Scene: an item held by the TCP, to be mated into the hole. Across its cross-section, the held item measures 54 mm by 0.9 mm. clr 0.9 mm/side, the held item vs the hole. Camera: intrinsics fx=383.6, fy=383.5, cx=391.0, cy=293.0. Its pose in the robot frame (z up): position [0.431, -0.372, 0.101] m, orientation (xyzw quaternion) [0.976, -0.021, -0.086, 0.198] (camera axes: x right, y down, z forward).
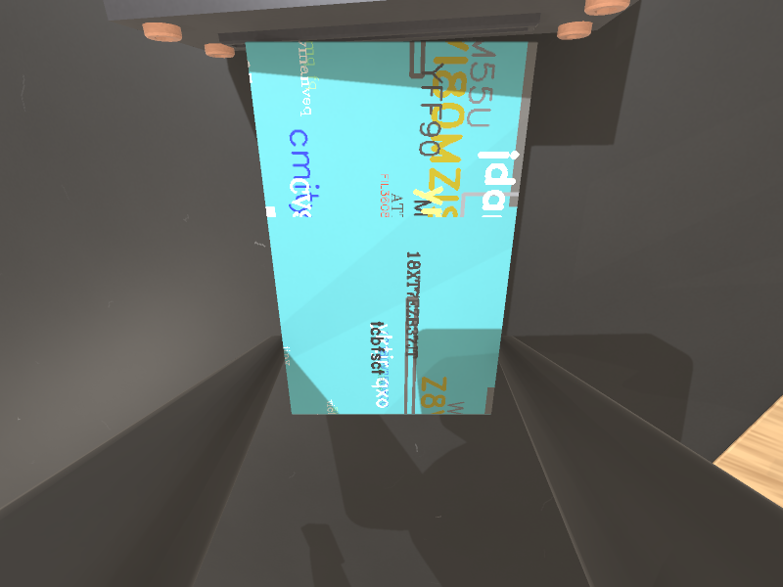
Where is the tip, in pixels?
(391, 41)

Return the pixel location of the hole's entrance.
(372, 38)

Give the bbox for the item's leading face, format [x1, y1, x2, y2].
[252, 41, 530, 42]

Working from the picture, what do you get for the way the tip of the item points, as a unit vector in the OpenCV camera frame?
[0.00, -0.92, -0.39]

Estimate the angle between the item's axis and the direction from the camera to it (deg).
79

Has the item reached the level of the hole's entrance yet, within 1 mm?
Yes

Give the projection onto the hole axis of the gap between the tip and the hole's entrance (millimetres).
0.7

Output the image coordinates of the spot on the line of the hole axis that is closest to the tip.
(372, 42)

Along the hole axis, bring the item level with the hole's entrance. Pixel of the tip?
(391, 37)

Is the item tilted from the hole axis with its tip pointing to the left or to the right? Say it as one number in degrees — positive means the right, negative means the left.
1

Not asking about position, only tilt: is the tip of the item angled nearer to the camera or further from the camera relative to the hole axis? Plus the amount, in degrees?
0°

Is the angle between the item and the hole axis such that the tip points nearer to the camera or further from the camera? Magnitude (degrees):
0°

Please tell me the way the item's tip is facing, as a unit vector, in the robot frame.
[0.07, 1.00, -0.01]

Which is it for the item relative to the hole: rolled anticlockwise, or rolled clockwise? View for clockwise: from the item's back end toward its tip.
Clockwise

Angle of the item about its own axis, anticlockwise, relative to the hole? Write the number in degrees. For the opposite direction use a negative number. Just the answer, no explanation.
-9

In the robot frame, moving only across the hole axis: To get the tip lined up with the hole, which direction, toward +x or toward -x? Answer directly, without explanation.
-x

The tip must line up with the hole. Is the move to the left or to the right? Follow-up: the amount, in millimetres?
3.6 mm left

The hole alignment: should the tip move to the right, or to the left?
Left

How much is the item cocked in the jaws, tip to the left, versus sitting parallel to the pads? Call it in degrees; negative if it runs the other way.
0

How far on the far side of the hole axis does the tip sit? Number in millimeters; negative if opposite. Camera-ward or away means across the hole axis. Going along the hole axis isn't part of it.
-0.3

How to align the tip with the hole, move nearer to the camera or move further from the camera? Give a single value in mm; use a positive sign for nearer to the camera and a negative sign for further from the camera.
-0.3
